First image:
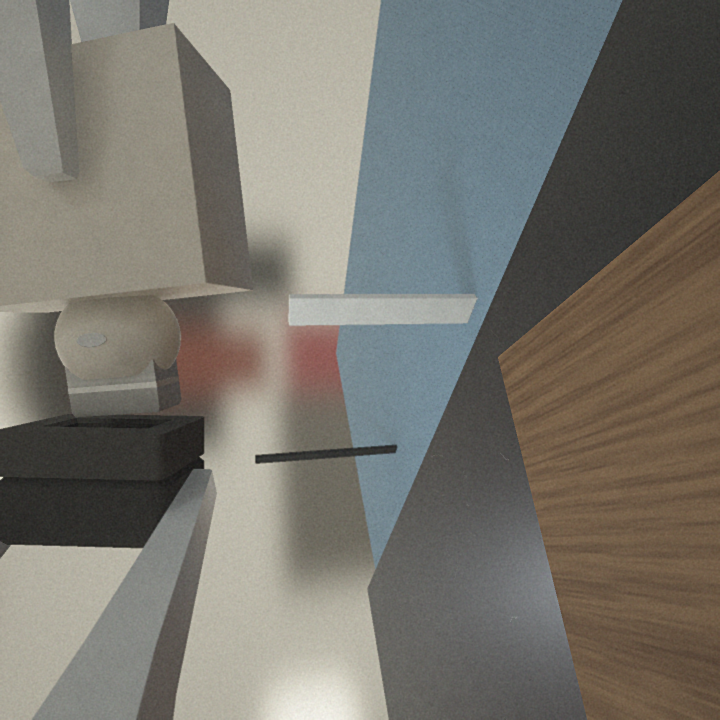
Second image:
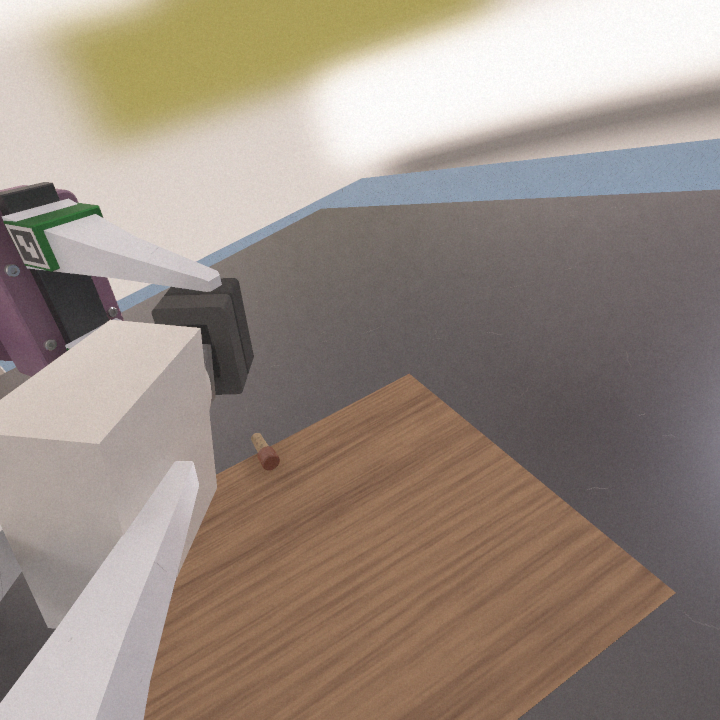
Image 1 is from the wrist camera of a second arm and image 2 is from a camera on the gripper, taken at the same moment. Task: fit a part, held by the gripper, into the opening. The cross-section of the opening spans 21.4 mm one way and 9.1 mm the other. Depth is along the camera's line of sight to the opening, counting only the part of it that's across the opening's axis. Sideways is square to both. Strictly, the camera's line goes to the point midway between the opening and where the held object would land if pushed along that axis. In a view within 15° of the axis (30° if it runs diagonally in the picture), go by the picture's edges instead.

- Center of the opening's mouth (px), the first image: [110, 422]
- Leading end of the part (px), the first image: [128, 410]
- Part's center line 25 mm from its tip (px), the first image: [113, 299]
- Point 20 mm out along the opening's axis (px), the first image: [109, 334]
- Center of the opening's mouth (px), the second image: [200, 354]
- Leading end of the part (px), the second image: [201, 369]
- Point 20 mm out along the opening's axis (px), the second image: [181, 391]
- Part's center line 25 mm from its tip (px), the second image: [169, 413]
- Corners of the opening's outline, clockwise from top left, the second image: [178, 327], [206, 326], [220, 379], [194, 380]
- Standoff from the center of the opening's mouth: 2.8 mm
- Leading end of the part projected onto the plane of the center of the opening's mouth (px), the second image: [203, 364]
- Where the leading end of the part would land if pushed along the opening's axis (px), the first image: [128, 423]
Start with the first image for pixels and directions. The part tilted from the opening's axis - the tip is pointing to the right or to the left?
Right
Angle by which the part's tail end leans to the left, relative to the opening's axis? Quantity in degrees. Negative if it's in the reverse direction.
7
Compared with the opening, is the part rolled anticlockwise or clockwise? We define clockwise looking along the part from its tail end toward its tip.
Clockwise
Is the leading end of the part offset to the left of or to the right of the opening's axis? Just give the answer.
Right
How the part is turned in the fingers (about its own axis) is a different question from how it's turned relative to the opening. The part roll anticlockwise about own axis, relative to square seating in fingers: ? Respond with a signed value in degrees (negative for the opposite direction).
-5
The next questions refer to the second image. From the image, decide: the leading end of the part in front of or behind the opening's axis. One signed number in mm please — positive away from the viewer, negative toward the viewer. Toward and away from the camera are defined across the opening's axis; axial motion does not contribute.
3.5
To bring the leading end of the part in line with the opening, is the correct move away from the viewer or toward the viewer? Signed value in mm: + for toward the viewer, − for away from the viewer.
3.5
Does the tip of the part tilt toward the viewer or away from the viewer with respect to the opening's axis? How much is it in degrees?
3° away
